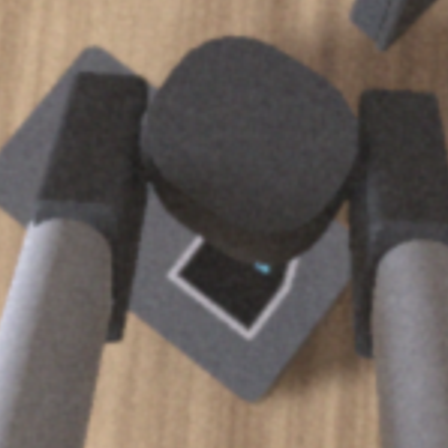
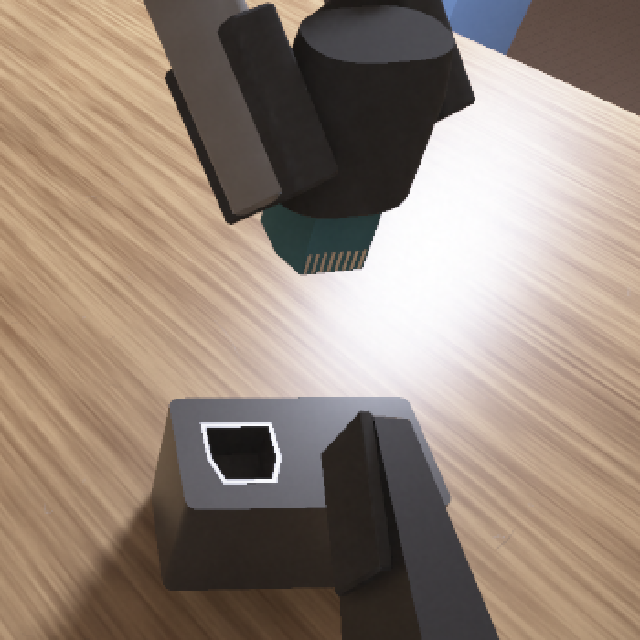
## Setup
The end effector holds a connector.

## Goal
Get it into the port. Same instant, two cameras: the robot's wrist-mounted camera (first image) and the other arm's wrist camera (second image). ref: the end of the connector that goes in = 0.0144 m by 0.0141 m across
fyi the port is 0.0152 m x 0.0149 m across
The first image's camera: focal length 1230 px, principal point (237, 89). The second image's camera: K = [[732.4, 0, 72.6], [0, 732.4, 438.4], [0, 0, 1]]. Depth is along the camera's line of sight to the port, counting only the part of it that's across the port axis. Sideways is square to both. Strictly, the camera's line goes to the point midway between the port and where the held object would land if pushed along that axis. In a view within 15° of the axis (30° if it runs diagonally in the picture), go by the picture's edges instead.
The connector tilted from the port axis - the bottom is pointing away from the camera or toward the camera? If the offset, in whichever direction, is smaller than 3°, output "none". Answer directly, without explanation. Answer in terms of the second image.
none
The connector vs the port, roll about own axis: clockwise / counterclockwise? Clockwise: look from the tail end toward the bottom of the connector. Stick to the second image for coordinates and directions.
counterclockwise
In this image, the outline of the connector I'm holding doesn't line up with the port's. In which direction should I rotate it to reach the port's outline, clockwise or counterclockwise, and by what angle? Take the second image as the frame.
Clockwise, 4°.
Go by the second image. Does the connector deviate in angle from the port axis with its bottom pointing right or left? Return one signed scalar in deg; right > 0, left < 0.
3
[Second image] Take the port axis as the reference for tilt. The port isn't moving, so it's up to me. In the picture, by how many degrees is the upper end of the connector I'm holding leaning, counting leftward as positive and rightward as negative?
3°
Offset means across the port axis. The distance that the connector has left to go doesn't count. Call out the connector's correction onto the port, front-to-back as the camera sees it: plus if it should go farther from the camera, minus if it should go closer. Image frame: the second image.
+3.9 mm
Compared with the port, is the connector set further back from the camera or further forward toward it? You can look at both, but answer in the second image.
Further forward
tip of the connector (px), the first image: (248, 186)
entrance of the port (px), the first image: (240, 265)
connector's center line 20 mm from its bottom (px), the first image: (250, 156)
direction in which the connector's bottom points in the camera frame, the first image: [0.00, 0.23, 0.97]
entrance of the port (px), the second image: (242, 452)
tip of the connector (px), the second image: (315, 245)
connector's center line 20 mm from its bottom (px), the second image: (349, 125)
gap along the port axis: 59.3 mm
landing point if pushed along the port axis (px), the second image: (238, 465)
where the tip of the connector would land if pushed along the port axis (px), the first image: (262, 254)
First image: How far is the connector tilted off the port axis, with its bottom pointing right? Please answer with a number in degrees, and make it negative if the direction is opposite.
-3
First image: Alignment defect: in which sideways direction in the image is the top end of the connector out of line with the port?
Right
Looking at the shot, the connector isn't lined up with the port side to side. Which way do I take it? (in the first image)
Left
